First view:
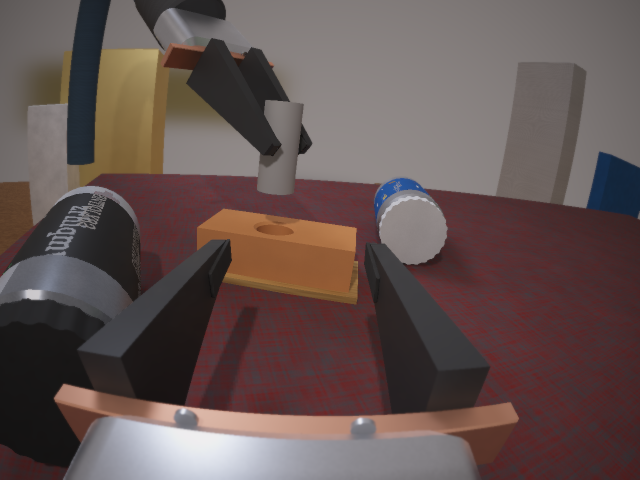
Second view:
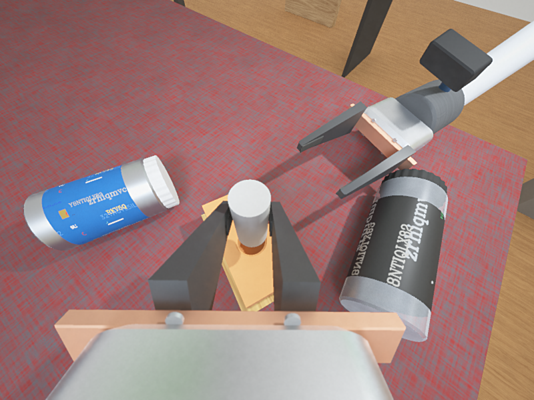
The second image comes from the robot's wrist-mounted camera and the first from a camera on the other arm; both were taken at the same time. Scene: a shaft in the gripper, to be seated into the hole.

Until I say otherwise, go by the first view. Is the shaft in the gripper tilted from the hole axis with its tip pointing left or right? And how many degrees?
0 degrees
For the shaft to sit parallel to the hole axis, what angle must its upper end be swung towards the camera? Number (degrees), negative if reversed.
0
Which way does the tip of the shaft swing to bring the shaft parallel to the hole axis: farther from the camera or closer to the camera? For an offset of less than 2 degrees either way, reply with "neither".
neither
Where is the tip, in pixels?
(275, 190)
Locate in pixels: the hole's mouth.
(275, 227)
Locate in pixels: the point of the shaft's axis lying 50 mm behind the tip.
(282, 117)
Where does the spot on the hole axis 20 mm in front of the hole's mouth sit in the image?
(277, 200)
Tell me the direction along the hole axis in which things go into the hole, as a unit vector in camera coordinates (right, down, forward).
[-0.12, 0.94, 0.33]
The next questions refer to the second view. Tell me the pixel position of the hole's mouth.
(251, 240)
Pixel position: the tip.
(252, 232)
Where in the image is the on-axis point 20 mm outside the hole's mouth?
(250, 233)
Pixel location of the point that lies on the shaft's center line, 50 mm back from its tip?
(250, 205)
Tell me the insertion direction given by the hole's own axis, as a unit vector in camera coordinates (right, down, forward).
[-0.03, 0.48, 0.88]
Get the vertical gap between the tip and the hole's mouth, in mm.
27.1 mm
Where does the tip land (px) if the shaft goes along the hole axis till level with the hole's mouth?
(252, 242)
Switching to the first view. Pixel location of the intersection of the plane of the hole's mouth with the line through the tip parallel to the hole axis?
(272, 227)
